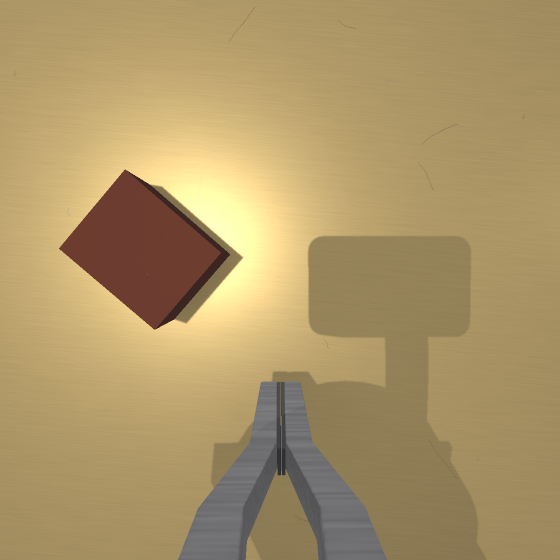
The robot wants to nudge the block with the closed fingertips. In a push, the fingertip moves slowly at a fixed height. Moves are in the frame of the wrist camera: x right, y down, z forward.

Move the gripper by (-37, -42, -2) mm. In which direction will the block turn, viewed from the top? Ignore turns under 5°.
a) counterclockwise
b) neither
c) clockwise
b
